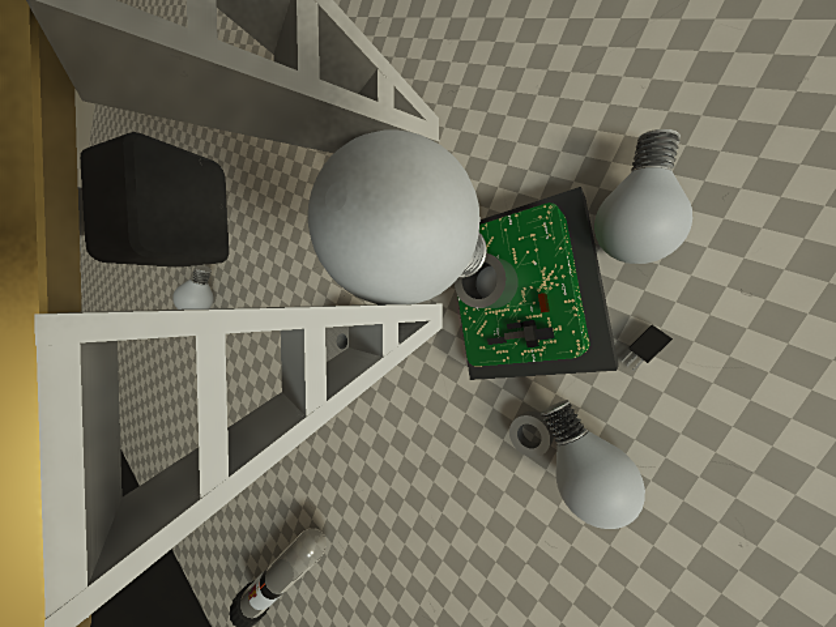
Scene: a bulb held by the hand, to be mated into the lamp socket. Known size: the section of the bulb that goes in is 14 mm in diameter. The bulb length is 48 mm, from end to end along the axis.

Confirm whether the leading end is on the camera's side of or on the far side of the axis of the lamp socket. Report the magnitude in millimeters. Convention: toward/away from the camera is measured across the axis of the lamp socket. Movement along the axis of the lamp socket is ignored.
camera's side, 11 mm
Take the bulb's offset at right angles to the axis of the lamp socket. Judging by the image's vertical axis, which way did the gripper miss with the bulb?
Up
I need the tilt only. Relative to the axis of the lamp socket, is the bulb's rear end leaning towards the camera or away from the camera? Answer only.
towards
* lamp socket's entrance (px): [479, 280]
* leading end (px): [463, 253]
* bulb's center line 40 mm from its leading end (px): [370, 212]
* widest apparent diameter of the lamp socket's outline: 38 px
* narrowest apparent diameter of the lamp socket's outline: 35 px
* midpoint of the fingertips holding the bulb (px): [419, 230]
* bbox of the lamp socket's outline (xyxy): [461, 261, 497, 299]
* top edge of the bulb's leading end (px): [470, 229]
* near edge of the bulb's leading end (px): [485, 258]
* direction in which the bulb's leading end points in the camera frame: [0.50, 0.04, 0.87]
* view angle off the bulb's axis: 25.9°
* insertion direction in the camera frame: [0.53, 0.02, 0.85]
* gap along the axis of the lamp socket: 39 mm
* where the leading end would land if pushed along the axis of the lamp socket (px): [509, 269]
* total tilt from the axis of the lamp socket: 2.7°
